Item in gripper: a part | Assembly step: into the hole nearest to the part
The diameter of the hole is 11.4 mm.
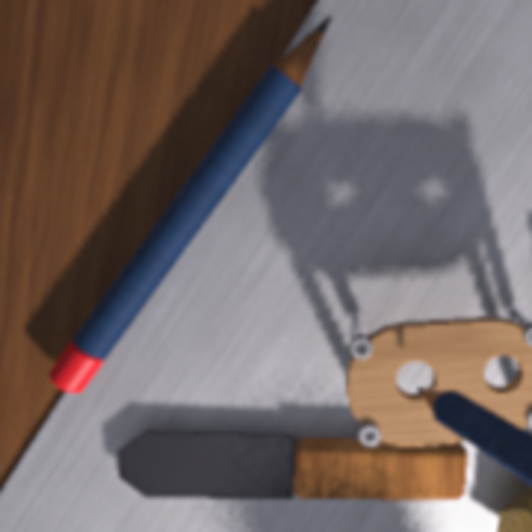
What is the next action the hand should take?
Swing the part's tail end 16.8° left and 4.9° towards the camera, pivoting on its leading end. Then slide it straight in.

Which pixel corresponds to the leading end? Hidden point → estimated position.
(418, 388)

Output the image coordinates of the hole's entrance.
(416, 380)

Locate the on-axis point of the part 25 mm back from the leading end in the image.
(455, 411)

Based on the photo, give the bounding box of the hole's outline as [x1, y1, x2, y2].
[396, 362, 435, 398]

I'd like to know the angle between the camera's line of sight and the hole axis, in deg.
16.8

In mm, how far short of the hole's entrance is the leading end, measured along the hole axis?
Unclear from this far: about 0 to 22 mm. A closer look would settle it.

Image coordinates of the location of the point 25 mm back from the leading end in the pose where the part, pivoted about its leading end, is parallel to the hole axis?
(428, 415)
